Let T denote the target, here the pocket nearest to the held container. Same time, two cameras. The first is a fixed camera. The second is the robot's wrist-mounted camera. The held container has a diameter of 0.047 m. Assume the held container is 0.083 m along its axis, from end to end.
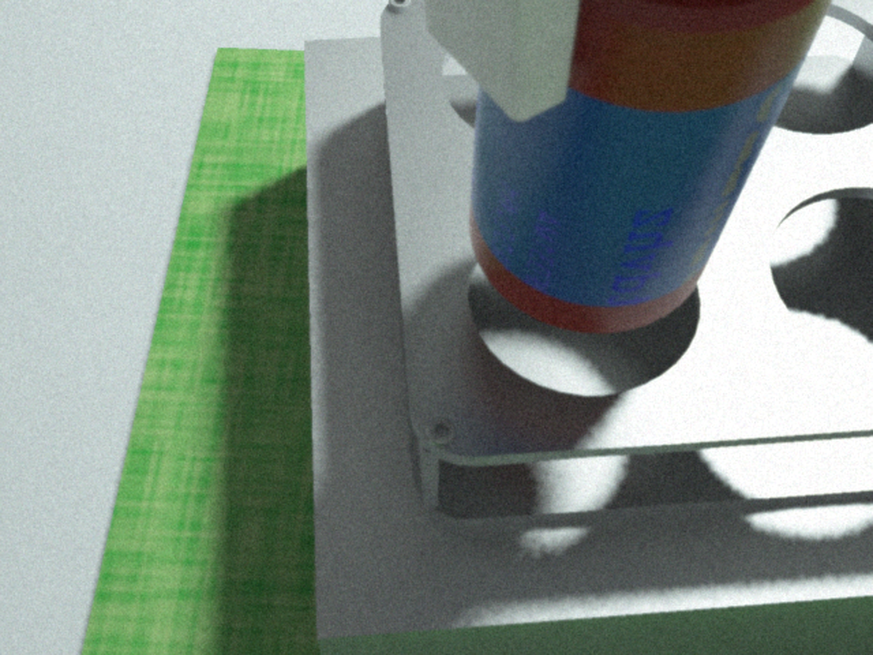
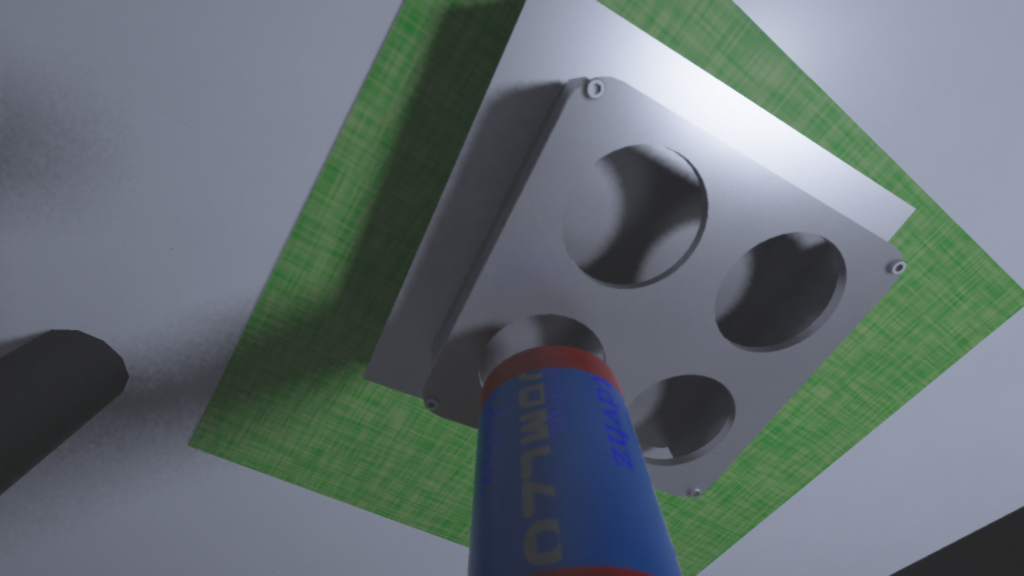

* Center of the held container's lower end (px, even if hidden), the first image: [588, 231]
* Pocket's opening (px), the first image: [584, 293]
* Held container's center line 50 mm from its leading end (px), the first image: [633, 57]
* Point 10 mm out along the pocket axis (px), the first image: [590, 264]
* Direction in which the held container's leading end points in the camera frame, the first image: [-0.01, 0.46, 0.89]
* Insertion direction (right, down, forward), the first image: [-0.01, 0.55, 0.84]
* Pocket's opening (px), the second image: [543, 370]
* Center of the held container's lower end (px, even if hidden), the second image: [549, 397]
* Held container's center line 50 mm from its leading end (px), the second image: [568, 547]
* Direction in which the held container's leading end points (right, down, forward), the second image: [-0.02, -0.50, 0.87]
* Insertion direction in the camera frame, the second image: [-0.07, -0.41, 0.91]
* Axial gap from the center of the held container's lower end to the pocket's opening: 18.6 mm
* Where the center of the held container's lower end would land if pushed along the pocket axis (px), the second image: [542, 365]
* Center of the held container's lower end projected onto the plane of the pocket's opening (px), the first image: [576, 285]
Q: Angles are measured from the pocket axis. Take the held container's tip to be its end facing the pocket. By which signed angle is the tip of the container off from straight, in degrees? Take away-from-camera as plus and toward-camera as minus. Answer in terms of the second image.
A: -5°
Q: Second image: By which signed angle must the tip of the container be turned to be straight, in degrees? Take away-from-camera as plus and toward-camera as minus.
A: +5°
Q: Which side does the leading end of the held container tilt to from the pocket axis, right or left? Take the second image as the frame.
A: Right
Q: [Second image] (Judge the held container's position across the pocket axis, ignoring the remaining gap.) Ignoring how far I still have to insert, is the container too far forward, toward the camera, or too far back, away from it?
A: It's too far forward.
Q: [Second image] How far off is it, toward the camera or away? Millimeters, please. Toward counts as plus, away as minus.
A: +2.4 mm
